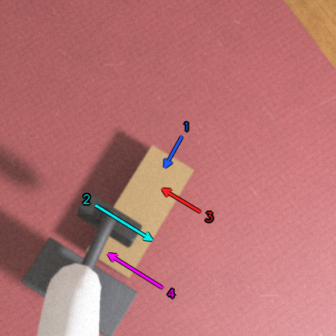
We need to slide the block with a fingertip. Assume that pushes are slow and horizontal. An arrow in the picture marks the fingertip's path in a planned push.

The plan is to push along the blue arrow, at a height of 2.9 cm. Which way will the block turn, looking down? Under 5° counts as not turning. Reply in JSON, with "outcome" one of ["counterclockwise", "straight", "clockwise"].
{"outcome": "straight"}
